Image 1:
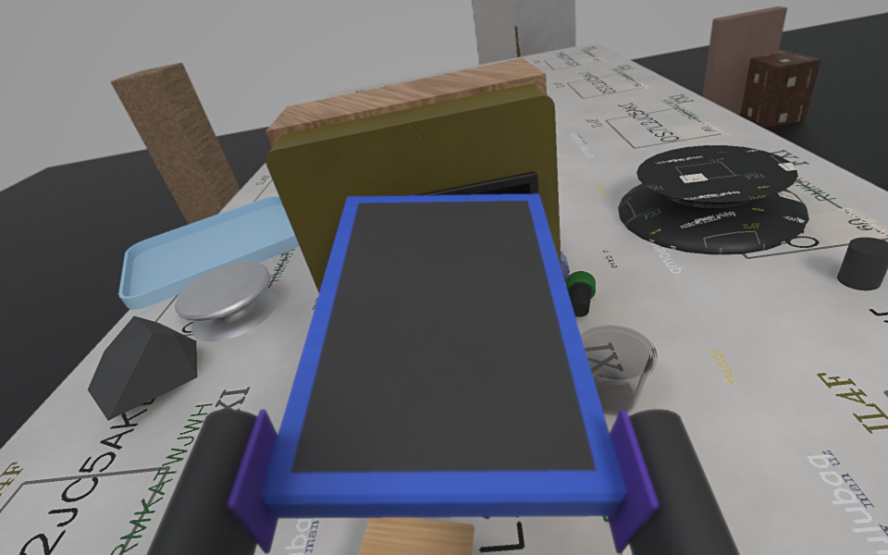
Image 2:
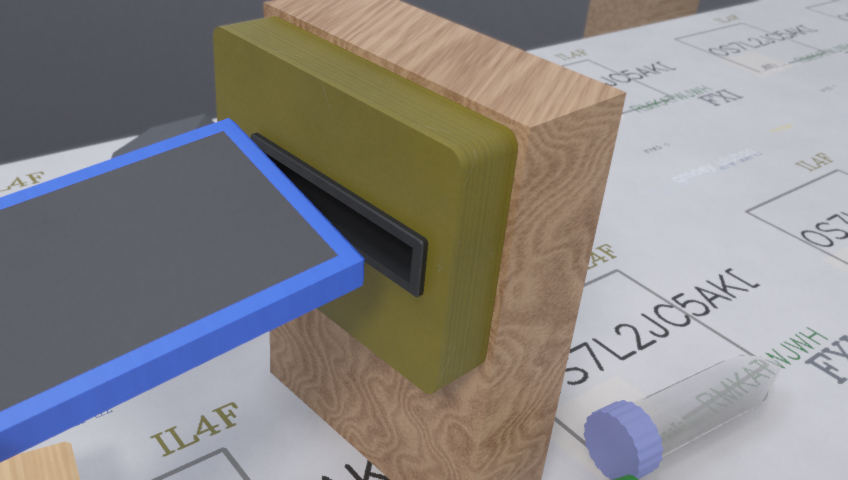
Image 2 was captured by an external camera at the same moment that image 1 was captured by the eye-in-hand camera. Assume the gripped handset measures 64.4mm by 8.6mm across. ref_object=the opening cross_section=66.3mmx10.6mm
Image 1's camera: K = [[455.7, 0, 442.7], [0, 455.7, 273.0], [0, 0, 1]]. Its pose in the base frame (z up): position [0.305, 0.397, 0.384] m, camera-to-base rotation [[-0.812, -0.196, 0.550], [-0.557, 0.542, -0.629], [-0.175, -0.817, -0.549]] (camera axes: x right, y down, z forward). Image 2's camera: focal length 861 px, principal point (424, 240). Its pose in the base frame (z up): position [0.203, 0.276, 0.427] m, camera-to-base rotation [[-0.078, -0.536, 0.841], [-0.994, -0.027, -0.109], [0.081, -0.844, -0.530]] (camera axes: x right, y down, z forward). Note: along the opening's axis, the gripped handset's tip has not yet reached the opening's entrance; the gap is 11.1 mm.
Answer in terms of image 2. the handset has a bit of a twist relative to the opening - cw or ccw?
cw
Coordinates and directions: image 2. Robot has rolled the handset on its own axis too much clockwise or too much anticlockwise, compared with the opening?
clockwise
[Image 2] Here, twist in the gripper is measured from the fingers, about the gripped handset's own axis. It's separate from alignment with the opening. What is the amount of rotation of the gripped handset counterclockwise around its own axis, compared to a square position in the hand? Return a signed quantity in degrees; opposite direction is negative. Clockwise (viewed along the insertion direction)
+1
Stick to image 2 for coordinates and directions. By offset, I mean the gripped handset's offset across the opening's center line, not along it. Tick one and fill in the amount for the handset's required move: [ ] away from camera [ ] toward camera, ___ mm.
Away from camera, 5.5 mm
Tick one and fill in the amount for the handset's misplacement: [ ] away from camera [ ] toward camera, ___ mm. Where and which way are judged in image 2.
Toward camera, 5.5 mm
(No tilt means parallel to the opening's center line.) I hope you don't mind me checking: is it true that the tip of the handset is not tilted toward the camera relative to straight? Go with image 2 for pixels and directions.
No
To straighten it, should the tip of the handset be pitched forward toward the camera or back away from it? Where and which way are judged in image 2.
The tip should be pitched back away from the camera.
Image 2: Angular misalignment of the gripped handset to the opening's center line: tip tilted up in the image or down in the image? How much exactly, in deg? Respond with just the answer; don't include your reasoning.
up, 3°
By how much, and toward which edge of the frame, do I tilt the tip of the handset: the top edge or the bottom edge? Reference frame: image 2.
3° toward the bottom edge
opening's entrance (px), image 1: (443, 213)
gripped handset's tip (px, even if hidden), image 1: (443, 204)
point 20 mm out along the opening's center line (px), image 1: (448, 238)
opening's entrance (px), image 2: (327, 210)
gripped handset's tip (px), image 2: (294, 194)
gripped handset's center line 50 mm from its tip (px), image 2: (104, 272)
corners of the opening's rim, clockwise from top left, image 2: (256, 146), (412, 247), (409, 283), (256, 179)
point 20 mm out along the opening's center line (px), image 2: (265, 233)
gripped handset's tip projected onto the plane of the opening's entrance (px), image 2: (329, 182)
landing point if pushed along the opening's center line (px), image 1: (440, 191)
